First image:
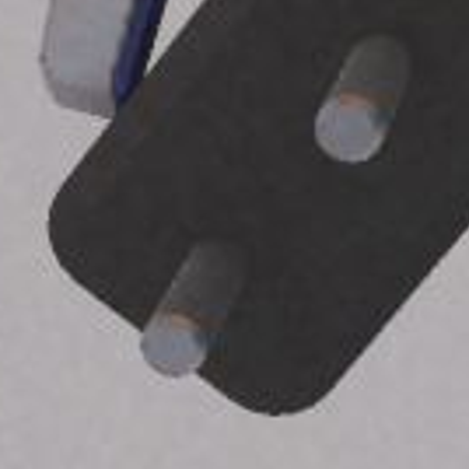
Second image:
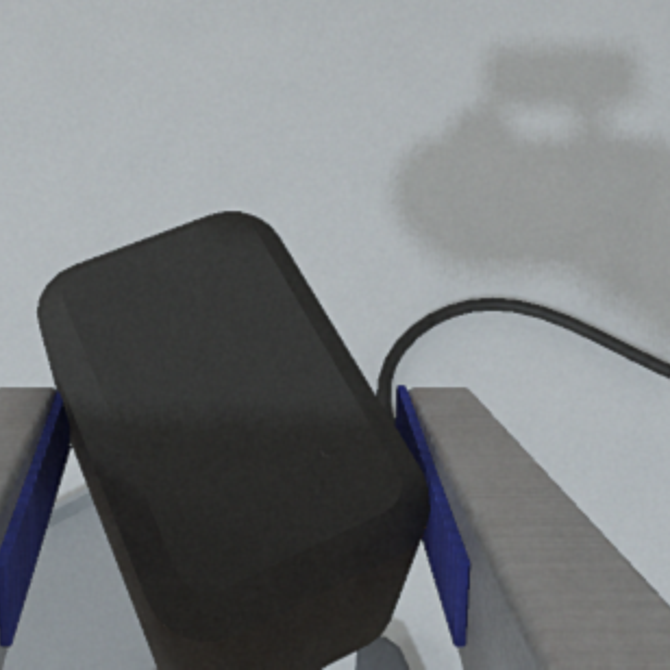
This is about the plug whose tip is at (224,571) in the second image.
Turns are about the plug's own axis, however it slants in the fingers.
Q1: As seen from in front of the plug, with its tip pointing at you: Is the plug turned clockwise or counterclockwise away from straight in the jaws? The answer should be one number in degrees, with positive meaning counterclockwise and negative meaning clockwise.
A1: -25
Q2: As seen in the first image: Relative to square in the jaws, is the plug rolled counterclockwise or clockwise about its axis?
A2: Clockwise
